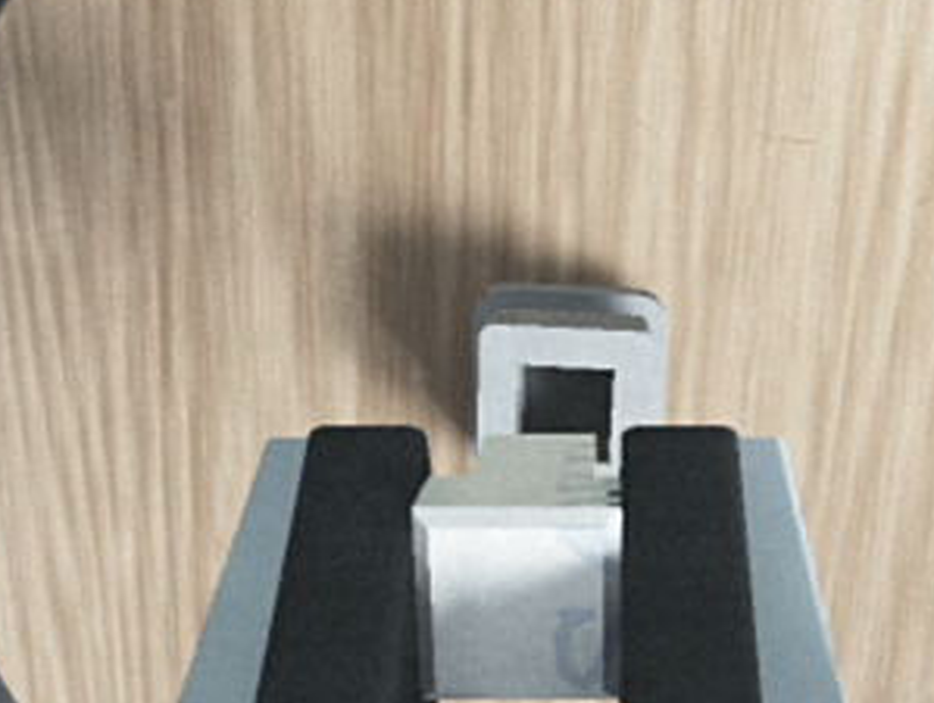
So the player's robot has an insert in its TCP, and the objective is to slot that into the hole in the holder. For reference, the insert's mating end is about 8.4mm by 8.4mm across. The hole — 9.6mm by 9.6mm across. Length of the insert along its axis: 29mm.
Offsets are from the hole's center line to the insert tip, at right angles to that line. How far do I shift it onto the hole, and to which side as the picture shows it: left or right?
1.0 mm to the right
